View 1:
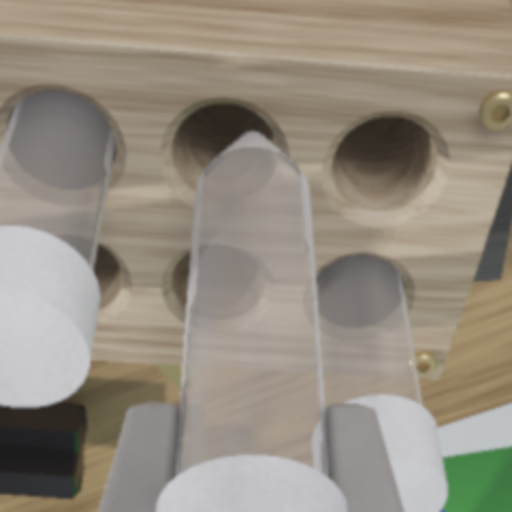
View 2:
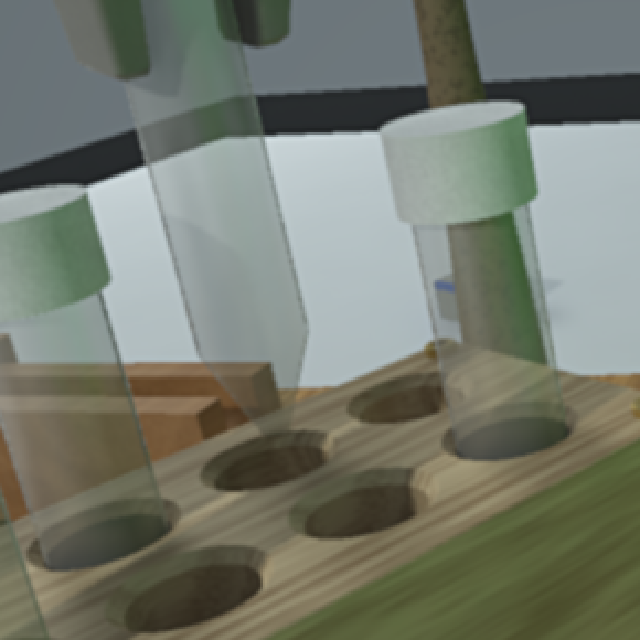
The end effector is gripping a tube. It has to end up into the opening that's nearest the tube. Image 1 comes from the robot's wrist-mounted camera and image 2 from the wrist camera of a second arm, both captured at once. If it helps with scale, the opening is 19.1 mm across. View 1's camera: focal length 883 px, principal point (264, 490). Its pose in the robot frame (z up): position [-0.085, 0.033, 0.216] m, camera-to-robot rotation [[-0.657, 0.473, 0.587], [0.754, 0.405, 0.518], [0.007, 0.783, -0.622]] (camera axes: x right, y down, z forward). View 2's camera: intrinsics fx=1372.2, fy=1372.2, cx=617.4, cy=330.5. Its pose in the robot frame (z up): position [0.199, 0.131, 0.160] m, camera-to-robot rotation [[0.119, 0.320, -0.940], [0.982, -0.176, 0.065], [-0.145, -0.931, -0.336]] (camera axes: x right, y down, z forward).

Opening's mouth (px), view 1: (224, 160)
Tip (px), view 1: (252, 144)
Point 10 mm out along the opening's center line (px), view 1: (223, 192)
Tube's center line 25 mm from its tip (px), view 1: (252, 231)
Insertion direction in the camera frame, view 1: [-0.01, -0.78, 0.62]
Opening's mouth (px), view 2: (269, 459)
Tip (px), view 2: (276, 430)
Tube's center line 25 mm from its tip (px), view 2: (241, 292)
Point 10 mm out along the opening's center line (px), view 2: (255, 404)
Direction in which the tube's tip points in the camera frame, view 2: [0.14, 0.93, 0.34]
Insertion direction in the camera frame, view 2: [0.14, 0.93, 0.34]
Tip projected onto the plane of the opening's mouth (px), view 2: (279, 442)
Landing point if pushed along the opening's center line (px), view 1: (252, 137)

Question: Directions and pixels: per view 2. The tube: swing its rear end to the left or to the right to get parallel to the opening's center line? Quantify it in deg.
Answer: 0.0°

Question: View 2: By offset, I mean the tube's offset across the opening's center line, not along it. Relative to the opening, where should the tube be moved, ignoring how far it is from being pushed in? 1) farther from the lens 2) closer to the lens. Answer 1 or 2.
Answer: 2

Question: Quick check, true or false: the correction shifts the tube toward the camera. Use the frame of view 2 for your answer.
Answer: True
